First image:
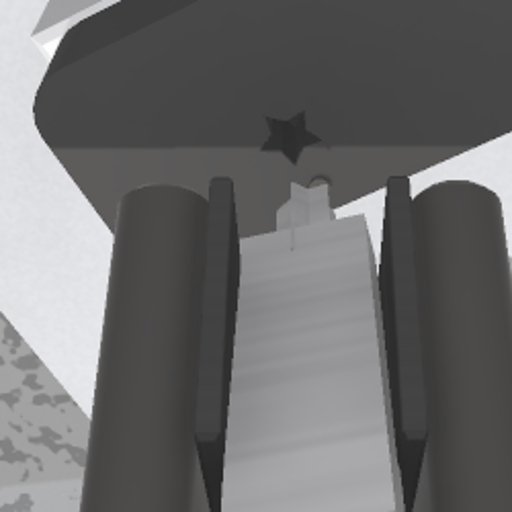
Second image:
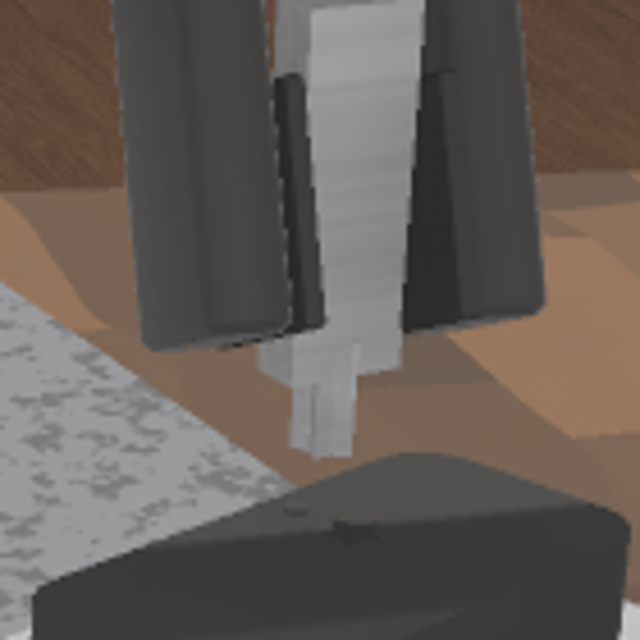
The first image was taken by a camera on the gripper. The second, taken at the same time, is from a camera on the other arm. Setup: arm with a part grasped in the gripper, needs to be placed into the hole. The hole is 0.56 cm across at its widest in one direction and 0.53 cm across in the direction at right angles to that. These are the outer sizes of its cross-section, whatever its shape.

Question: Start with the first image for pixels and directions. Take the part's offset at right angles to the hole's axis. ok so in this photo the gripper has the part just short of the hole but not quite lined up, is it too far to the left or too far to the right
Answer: too far to the right

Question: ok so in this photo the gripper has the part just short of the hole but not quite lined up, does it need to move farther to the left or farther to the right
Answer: farther to the left

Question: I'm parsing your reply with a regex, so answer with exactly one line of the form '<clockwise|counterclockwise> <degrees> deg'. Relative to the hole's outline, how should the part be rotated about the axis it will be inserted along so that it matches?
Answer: counterclockwise 14 deg

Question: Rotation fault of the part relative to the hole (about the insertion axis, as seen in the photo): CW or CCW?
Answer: CW

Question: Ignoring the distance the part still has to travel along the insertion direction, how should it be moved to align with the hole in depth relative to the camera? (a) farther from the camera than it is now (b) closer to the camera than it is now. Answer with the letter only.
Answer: b
